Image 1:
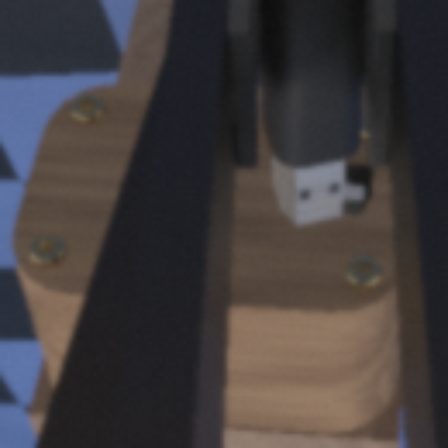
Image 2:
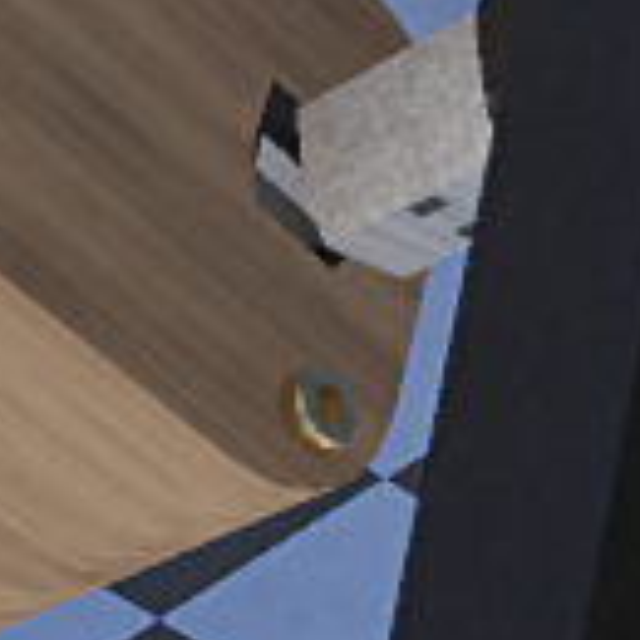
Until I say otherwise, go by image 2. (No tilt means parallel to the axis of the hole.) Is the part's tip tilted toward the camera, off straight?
Yes.
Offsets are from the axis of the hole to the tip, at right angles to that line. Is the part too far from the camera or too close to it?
Too close to the camera, by 7.7 mm.
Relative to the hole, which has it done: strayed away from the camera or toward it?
toward
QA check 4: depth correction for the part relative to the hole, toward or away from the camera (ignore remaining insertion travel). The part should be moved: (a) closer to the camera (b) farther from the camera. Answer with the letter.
b
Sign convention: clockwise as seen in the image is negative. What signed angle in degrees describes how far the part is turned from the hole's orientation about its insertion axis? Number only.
20
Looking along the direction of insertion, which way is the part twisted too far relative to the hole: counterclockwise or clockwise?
counterclockwise
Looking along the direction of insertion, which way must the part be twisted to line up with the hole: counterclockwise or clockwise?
clockwise
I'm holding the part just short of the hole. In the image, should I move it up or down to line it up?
up
